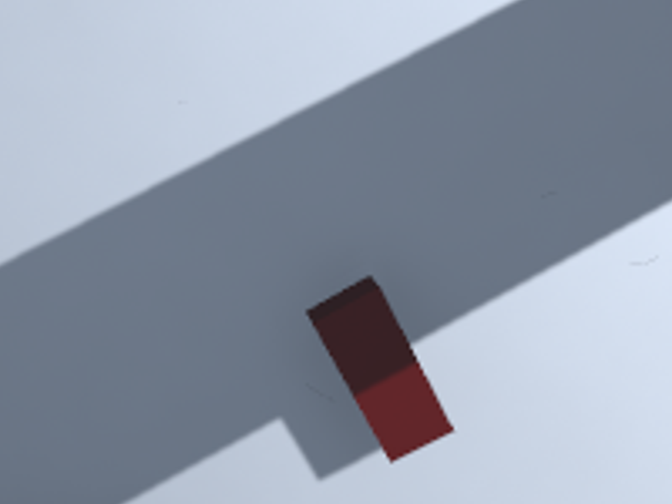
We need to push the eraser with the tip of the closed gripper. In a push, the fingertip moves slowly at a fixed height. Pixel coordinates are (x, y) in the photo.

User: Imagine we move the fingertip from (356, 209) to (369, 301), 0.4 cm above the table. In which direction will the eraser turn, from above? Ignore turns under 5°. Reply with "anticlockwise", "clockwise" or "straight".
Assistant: straight
